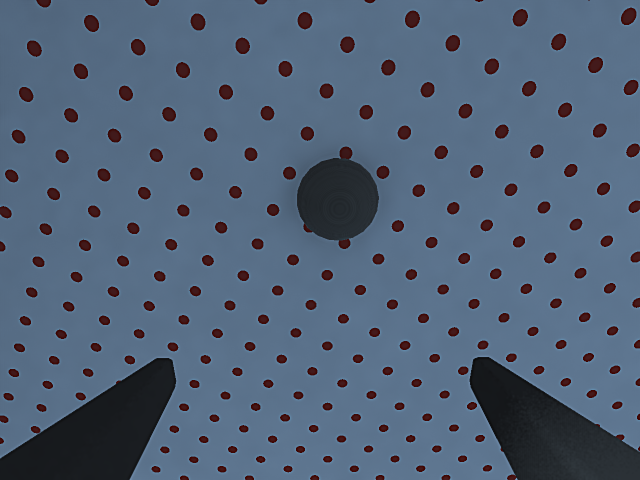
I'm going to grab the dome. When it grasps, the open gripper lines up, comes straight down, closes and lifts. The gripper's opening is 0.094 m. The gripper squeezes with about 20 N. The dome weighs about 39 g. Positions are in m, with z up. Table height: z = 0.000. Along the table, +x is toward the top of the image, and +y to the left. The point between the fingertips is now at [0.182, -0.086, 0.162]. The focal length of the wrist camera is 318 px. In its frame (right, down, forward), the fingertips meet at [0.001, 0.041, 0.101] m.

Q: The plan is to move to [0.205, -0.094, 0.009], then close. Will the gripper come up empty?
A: No.
